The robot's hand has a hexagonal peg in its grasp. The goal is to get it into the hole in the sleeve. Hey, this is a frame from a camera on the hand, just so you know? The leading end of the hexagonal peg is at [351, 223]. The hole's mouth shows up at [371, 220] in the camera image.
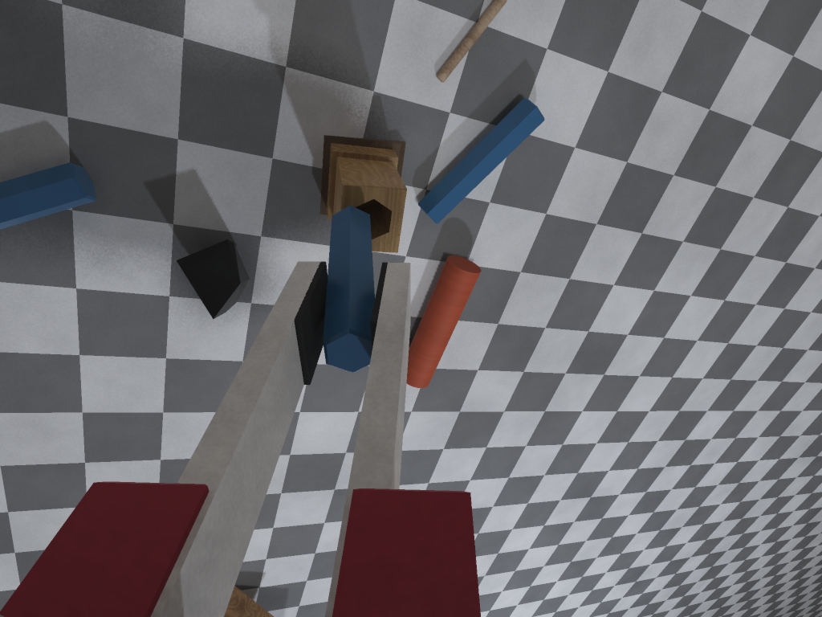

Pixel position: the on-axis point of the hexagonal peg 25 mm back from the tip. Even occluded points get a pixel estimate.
[351, 263]
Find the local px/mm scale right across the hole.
2.8
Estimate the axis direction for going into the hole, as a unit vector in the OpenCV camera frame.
[-0.18, -0.53, 0.83]
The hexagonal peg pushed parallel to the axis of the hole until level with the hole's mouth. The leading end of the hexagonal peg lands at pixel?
[351, 221]
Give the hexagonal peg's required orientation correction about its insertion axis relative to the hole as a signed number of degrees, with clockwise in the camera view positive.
9°
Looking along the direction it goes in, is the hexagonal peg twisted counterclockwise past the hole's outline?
Yes.
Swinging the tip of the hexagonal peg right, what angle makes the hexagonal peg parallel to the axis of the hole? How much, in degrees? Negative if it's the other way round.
-6
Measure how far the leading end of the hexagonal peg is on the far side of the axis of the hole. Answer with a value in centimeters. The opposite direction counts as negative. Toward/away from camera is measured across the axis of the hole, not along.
-0.14
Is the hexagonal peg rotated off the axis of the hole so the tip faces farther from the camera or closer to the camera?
Closer
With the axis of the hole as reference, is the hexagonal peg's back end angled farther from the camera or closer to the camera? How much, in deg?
5° farther
